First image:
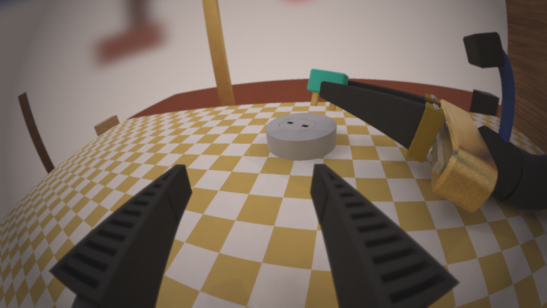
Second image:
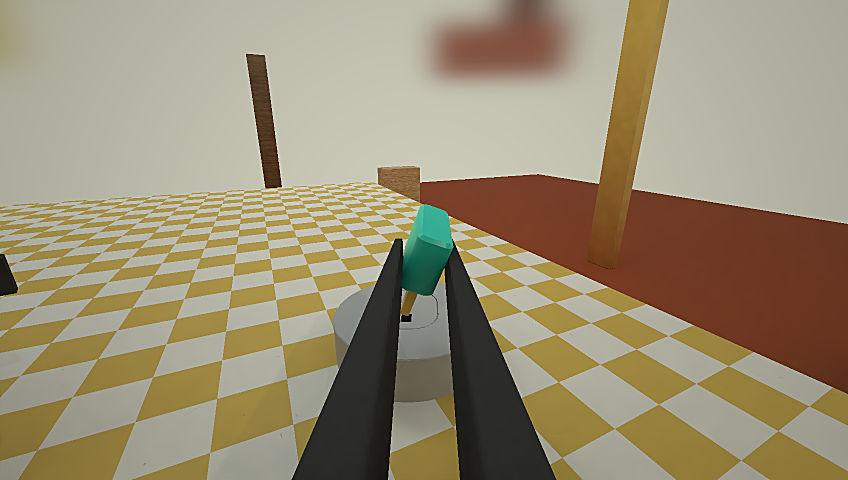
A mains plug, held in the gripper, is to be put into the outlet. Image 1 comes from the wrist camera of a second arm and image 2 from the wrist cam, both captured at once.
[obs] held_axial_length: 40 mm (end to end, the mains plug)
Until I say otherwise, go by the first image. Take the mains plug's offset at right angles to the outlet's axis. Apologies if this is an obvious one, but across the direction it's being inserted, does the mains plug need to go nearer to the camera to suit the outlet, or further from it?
further
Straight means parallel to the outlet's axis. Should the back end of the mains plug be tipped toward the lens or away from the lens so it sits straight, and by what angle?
Toward the lens, 14.2°
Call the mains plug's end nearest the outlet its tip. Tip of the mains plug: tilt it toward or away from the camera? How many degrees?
Away, 14.2°
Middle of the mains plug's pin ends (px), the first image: [322, 107]
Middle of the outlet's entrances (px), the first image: [297, 124]
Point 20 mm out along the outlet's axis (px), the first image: [296, 108]
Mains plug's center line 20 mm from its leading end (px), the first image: [326, 89]
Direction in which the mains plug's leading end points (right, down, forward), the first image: [-0.17, 0.93, 0.32]
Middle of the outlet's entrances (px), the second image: [407, 307]
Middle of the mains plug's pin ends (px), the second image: [405, 297]
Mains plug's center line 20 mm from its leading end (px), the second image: [420, 261]
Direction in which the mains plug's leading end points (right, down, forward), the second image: [-0.34, 0.86, 0.38]
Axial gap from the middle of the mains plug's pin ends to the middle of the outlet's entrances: 24.9 mm
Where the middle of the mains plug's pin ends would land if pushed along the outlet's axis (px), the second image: [406, 342]
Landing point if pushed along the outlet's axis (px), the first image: [322, 129]
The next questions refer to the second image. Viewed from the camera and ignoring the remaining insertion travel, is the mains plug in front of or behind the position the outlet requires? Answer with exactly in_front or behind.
in_front
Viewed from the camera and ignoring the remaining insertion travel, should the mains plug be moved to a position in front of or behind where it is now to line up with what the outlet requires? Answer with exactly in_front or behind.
behind
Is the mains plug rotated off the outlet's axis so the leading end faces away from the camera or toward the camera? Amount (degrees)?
6.8° away
